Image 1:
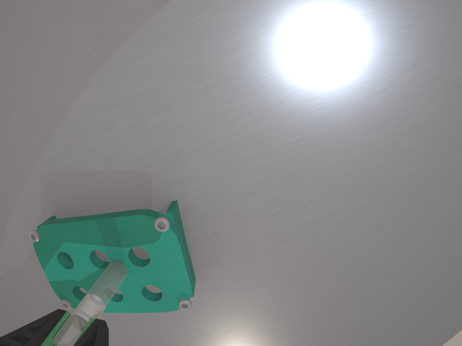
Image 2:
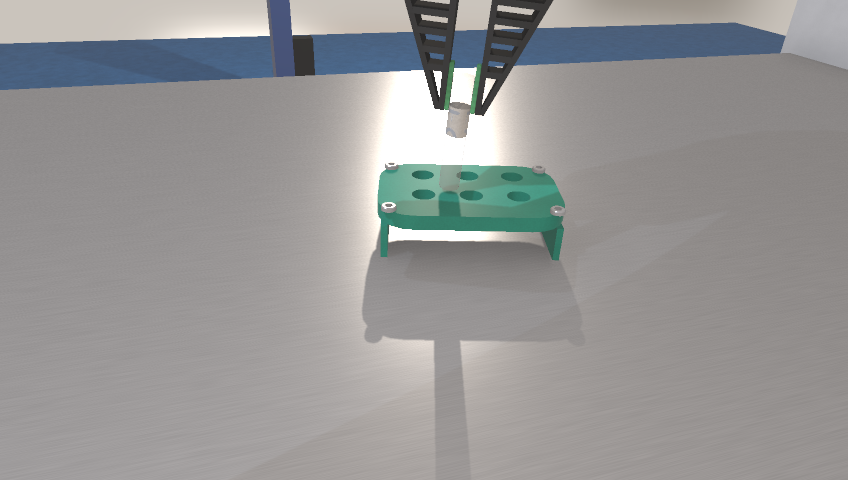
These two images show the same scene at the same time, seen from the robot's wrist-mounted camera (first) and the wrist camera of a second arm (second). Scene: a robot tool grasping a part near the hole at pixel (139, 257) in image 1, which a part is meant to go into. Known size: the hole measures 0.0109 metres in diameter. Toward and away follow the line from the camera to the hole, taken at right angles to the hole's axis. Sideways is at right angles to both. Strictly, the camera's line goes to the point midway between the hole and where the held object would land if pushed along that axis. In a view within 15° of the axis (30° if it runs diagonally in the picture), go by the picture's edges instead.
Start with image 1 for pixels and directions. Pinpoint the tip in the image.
x=118, y=269

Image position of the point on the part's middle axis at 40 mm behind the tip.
x=79, y=325

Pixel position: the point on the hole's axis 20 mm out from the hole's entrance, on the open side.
x=126, y=282

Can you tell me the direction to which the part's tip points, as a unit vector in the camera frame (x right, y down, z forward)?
[0.02, -0.24, 0.97]

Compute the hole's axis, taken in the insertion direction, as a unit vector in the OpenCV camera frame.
[-0.05, -0.24, 0.97]

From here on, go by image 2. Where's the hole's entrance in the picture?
x=423, y=194

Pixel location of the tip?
x=448, y=186

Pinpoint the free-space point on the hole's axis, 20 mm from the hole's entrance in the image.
x=425, y=153

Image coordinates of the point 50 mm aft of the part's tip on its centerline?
x=463, y=80

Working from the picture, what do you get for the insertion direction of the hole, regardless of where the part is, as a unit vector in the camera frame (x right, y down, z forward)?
[-0.03, 0.86, 0.50]

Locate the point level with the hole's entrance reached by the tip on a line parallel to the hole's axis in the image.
x=448, y=190

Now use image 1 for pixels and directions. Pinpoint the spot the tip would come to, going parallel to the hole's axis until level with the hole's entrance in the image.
x=120, y=266

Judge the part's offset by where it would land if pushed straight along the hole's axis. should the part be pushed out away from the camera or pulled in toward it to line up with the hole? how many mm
pulled in toward the camera, 11 mm

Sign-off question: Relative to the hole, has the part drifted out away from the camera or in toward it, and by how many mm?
Out away from the camera, 11 mm

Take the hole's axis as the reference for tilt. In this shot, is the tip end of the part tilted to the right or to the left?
It's tilted to the right.

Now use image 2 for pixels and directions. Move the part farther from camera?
No

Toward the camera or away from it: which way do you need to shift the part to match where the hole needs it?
Toward
